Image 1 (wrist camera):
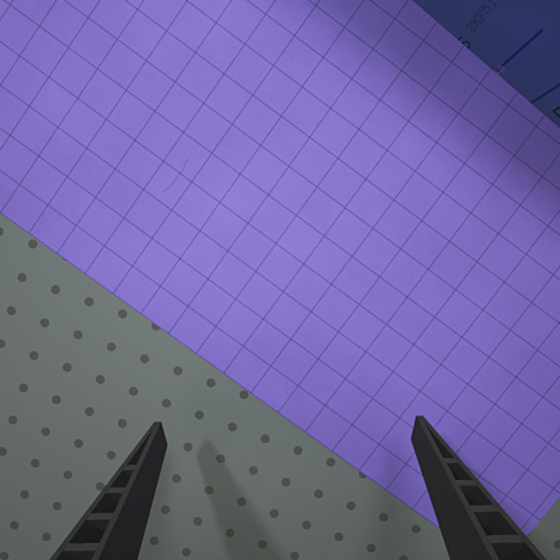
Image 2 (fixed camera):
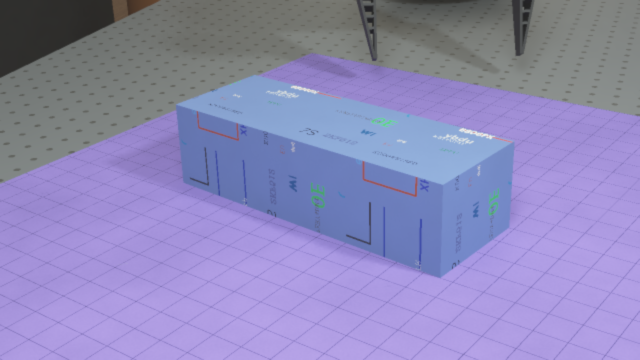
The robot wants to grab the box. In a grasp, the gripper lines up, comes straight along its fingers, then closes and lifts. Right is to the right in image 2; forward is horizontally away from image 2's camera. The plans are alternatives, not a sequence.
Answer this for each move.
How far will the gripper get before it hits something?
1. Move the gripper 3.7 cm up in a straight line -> All the way
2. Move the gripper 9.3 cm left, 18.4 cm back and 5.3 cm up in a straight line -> All the way
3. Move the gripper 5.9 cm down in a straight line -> About 1.5 cm
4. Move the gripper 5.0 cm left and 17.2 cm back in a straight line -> About 13.8 cm
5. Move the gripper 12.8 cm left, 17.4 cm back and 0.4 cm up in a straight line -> About 15.8 cm
